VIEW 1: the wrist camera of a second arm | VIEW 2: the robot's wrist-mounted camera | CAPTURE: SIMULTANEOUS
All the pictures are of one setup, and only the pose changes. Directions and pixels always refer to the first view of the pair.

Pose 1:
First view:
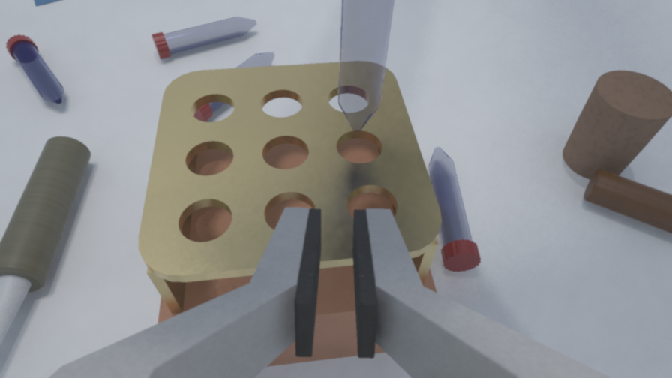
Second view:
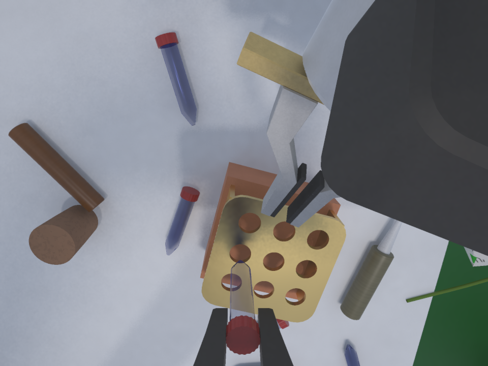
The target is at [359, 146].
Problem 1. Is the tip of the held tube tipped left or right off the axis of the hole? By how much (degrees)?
0.5° left

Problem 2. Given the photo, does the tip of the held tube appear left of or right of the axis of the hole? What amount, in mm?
1.1 mm left

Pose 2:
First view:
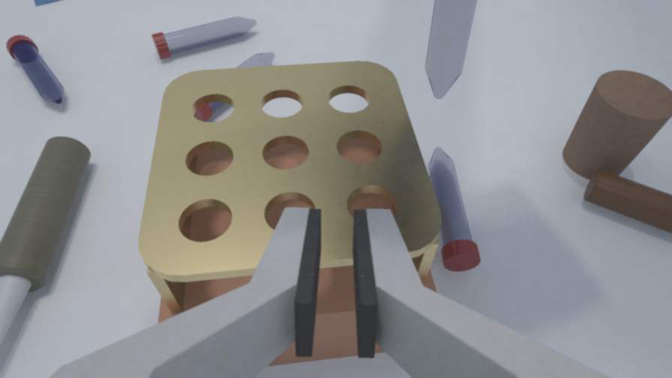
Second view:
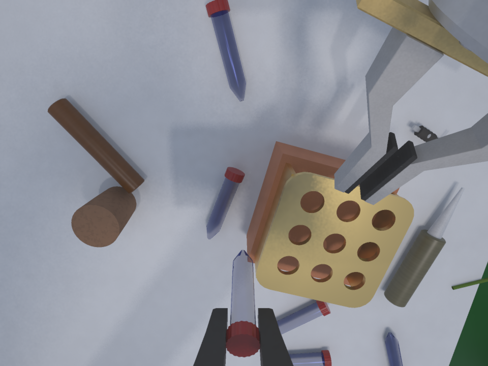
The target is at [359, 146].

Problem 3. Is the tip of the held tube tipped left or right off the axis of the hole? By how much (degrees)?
2.9° right

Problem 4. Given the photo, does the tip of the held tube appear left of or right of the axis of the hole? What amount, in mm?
21.0 mm right

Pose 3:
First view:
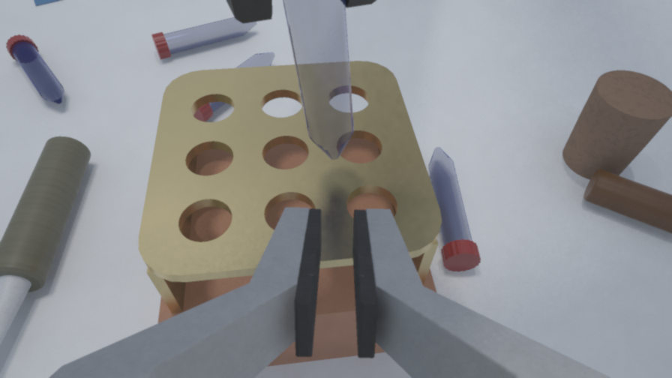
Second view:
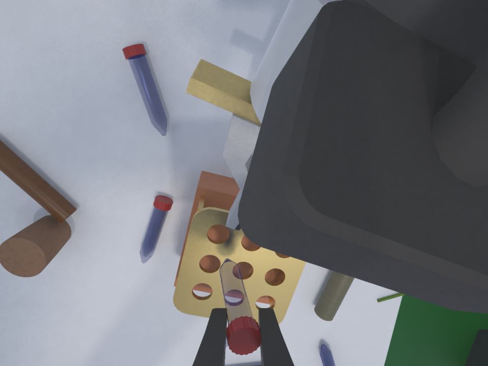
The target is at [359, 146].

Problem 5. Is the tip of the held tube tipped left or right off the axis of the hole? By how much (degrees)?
5.4° right

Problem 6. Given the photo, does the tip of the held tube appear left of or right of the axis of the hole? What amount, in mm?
6.7 mm left

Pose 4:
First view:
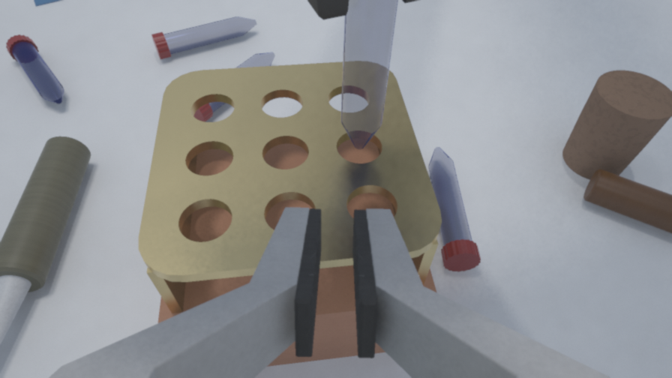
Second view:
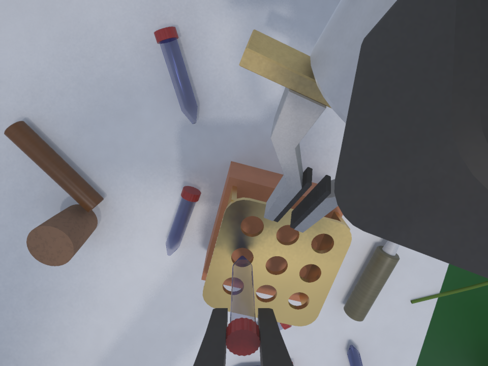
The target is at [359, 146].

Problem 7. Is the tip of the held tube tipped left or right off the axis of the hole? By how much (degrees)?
0.0°

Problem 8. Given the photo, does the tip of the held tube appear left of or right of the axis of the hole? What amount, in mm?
0.0 mm

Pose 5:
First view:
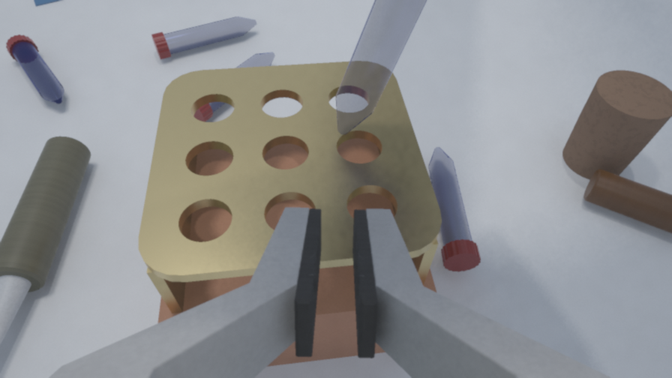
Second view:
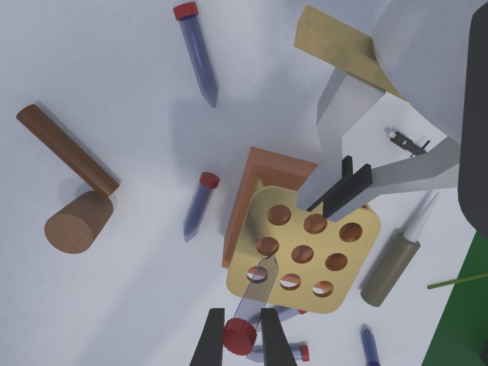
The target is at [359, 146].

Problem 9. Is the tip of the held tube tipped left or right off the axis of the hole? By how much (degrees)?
17.9° left

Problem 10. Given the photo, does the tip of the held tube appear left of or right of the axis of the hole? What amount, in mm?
5.2 mm left
